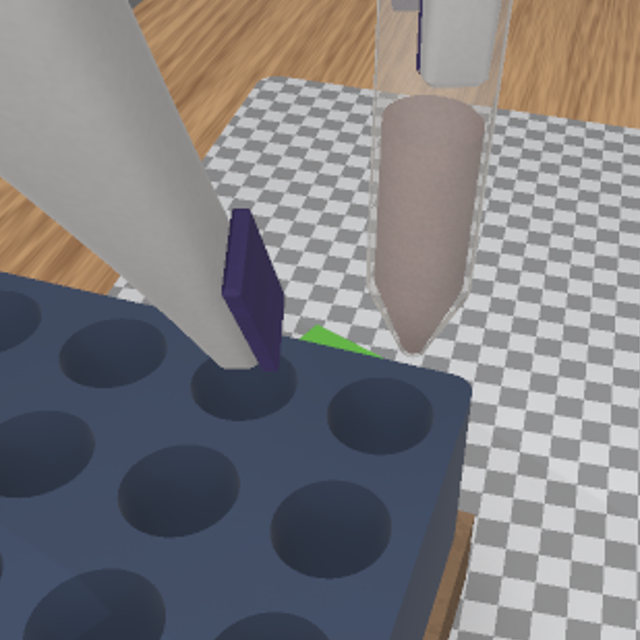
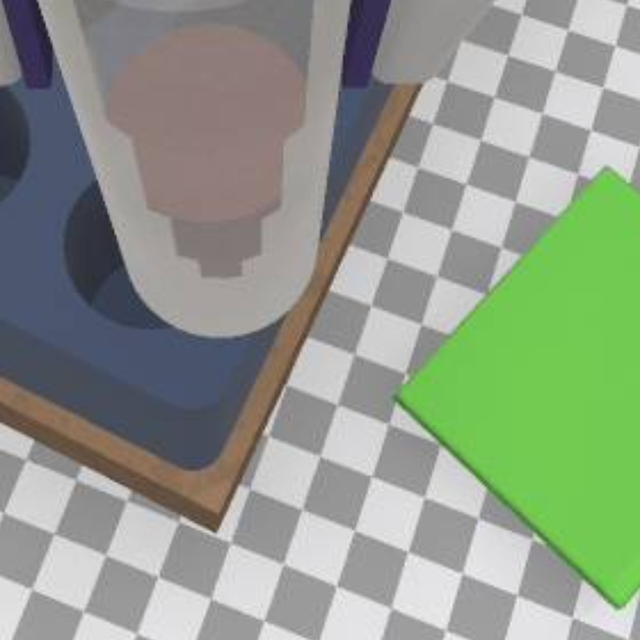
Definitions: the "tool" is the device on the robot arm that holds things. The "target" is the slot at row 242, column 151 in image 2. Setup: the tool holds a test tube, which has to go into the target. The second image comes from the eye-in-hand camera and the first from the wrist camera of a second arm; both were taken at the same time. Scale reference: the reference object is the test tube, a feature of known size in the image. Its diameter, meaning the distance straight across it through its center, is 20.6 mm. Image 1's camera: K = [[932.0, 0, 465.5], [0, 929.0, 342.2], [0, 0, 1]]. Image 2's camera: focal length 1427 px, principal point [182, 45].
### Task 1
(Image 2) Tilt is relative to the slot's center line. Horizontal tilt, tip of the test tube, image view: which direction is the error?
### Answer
Right
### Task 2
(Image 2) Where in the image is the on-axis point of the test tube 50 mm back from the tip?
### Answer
[210, 138]
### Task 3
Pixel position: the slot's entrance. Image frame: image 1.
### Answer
[380, 414]
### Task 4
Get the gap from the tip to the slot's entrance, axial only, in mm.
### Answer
9 mm
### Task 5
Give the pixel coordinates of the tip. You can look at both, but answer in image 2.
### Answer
[224, 284]
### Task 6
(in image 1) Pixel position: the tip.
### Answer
[412, 349]
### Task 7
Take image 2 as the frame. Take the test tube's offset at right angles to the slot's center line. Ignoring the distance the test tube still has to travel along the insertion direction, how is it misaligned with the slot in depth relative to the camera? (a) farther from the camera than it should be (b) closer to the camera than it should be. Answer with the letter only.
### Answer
b
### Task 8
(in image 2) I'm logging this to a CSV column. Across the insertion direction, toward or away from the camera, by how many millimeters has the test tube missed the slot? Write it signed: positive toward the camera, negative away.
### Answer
8
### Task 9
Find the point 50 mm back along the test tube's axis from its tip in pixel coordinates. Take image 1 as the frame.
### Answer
[431, 143]
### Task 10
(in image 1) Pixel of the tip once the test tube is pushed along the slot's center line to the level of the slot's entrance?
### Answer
[410, 380]
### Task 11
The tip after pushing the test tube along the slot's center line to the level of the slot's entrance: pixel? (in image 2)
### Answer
[223, 304]
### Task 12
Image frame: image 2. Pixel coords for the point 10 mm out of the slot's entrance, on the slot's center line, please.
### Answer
[148, 218]
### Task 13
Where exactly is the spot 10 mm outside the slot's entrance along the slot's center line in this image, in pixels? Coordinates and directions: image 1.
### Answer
[381, 380]
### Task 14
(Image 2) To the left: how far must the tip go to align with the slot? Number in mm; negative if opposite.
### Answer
9
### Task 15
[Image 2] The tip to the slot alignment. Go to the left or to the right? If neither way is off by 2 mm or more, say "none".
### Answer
Left
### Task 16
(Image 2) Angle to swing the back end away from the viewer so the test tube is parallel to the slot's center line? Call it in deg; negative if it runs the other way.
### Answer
1
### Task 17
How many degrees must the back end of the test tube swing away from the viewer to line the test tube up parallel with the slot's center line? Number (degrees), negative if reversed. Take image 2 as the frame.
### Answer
1
